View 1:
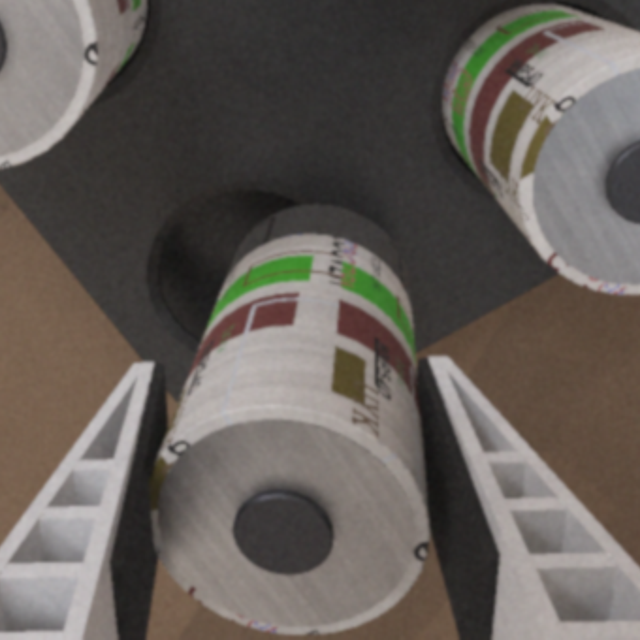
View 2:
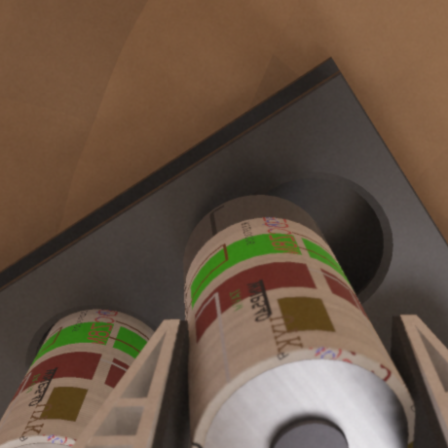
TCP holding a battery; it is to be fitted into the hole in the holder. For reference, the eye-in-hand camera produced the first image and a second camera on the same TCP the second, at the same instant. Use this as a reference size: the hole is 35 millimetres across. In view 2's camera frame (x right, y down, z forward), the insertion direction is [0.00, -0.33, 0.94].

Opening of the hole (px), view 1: (249, 278)
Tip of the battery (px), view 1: (318, 287)
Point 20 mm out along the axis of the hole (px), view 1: (247, 330)
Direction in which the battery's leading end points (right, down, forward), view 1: [0.13, -0.34, 0.93]
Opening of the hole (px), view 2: (310, 249)
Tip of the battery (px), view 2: (255, 261)
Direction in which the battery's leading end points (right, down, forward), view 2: [-0.13, -0.32, 0.94]
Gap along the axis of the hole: 5.0 mm
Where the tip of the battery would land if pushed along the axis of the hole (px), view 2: (255, 252)
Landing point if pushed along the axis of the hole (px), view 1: (316, 275)

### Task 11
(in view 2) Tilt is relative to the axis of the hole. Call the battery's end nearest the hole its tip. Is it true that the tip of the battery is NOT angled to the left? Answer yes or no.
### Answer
no
